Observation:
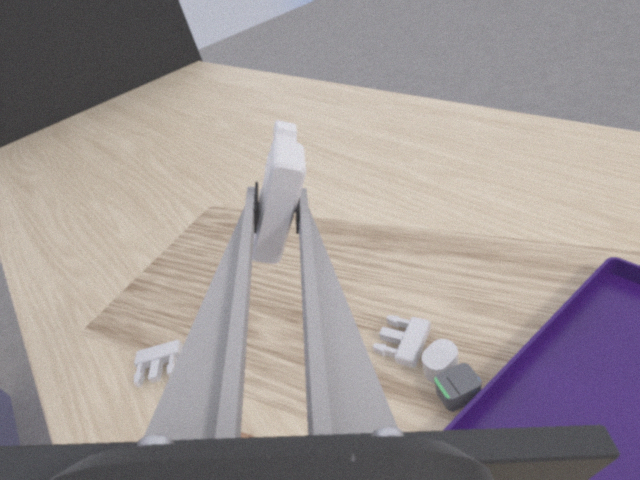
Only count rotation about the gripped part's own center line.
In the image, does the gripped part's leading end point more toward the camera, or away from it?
Away
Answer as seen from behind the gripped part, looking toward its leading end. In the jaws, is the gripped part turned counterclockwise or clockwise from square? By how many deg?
10.9 deg clockwise
